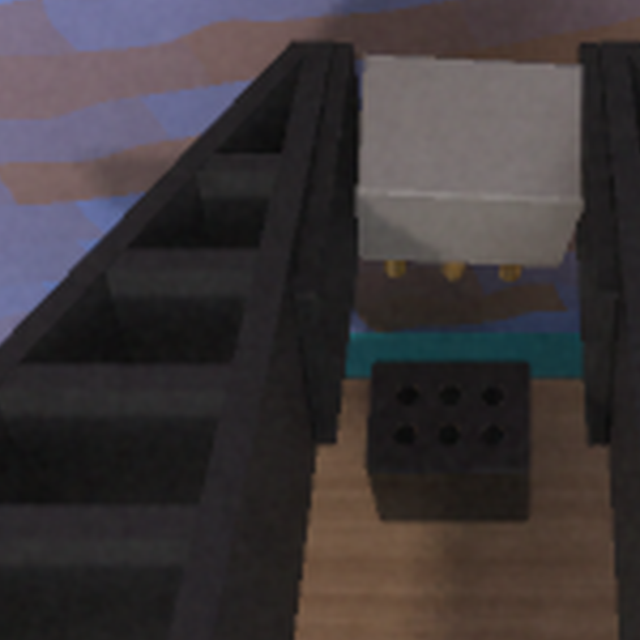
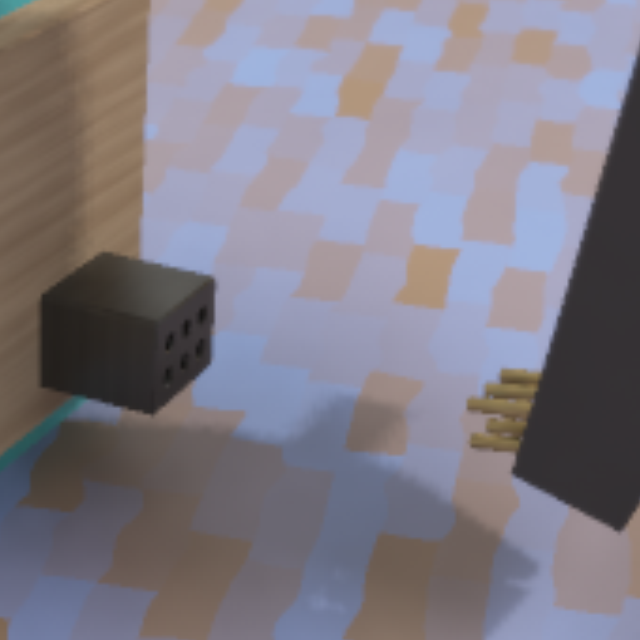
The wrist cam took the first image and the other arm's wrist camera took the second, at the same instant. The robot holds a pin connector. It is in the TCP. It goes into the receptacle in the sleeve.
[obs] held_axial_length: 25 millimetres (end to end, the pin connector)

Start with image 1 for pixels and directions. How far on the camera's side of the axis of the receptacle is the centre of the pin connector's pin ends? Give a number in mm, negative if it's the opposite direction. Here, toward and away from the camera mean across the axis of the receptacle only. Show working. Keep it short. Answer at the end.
Image 1: leading end at (453, 241), receptacle at (449, 413)
Image 2: leading end at (487, 407), receptacle at (185, 345)
Let g be the gap along the axis, d the offset away from image 1's camera, and s the offset to the right in image 1
s ≈ 1.8 mm
In image 1 it looks 15.0 mm out along the axis: 0.4 g + 0.92 d - 0.01 s = 15.0
In image 2 it looks 40.0 mm out along the axis: 0.93 g + 0.2 d - 0.31 s = 40.0
Solving: g = 44.2 mm, d = -2.9 mm
Answer: +2.9

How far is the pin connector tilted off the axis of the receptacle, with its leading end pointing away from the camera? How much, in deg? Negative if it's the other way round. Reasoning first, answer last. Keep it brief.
If it were straight, the pin connector would be seen about 31° from end-on
It's seen about 20° from end-on
Its rear end leans 31 - 20 = 11° closer to the camera, so its leading end points farther from the camera
Answer: +11

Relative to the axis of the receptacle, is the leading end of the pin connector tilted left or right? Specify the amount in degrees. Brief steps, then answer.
Leading end at (453, 241)
20 mm back along its center line: (468, 154)
If it were straight, that would be at (444, 110)
The difference has a component of 20.4 px right
At about 13.06 px/mm, that's 20.4 / 13.06 = 1.6 mm
Its rear end leans asin(1.6 / 20) = 5° that way, so its leading end points left
Answer: 5 degrees left

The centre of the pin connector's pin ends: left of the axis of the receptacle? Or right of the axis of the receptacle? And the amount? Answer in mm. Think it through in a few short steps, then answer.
Leading end at (453, 241), receptacle at (449, 413)
Gap along the axis ≈ 44.3 mm
Pushed straight in, it lands at (467, 434)
Its miss has a component of 15.7 px right
Scale that way ≈ 8.52 px/mm
Offset = 15.7 / 8.52 = 1.8 mm
Answer: 1.8 mm right
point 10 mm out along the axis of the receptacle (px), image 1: (446, 377)
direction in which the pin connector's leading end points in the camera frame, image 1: [-0.10, 0.38, 0.92]
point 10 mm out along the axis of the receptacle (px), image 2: (251, 361)
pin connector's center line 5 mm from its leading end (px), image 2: (523, 411)
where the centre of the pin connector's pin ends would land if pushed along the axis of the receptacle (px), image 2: (179, 334)

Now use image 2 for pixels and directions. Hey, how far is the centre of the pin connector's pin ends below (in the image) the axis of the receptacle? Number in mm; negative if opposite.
-1.3

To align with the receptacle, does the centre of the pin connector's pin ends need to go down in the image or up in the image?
down

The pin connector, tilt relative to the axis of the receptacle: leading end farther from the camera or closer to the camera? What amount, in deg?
10 degrees farther

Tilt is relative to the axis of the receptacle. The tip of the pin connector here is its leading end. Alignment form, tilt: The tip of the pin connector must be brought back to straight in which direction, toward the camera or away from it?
The tip must be brought back 10° toward the camera.
